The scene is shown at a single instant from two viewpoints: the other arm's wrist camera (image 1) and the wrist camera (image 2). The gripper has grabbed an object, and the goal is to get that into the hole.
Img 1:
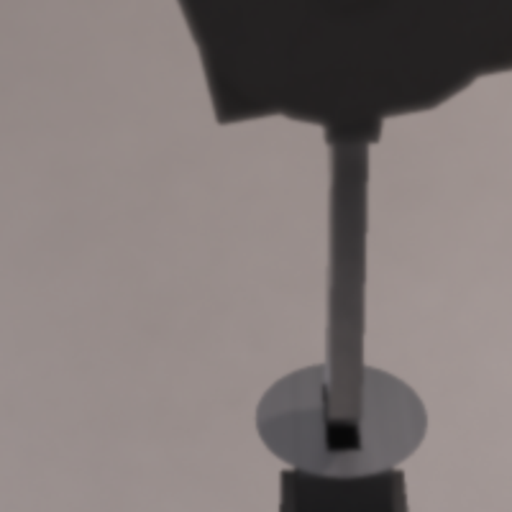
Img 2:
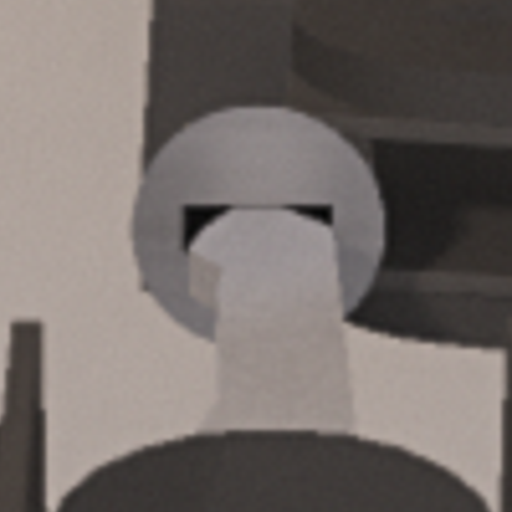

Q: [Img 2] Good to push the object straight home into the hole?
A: Yes. It's lined up and straight, so guide it straight in.
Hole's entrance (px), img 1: [341, 416]
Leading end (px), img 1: [342, 415]
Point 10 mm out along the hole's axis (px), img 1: [343, 314]
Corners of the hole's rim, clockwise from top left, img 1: [322, 384], [355, 384], [362, 451], [326, 452]
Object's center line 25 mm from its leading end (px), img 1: [347, 141]
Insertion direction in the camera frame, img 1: [0.00, 0.92, 0.40]
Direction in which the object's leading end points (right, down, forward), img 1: [0.00, 0.92, 0.40]
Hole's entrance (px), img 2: [257, 229]
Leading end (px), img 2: [257, 228]
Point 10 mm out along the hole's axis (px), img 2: [261, 308]
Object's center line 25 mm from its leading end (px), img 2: [268, 454]
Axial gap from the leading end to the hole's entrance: 0 mm
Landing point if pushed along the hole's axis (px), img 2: [257, 227]
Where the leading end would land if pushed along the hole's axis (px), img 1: [342, 416]
